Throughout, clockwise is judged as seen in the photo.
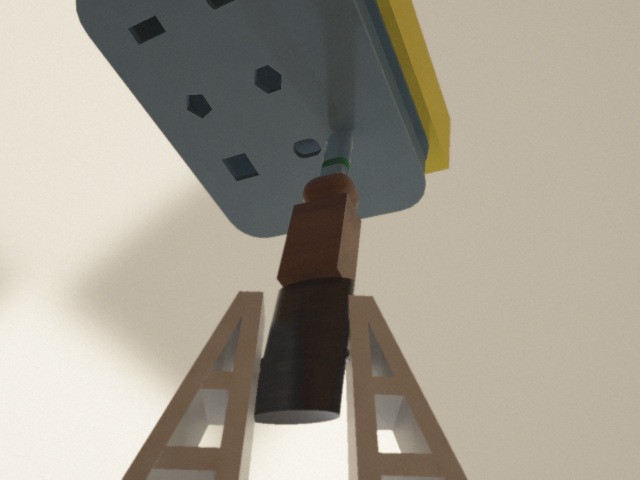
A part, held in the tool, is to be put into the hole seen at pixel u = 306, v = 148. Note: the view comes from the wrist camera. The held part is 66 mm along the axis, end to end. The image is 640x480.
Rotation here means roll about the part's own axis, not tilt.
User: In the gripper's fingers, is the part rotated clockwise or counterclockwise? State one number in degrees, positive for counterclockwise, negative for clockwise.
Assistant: 26
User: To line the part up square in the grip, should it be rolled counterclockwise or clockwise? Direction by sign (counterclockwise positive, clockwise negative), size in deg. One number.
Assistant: -26
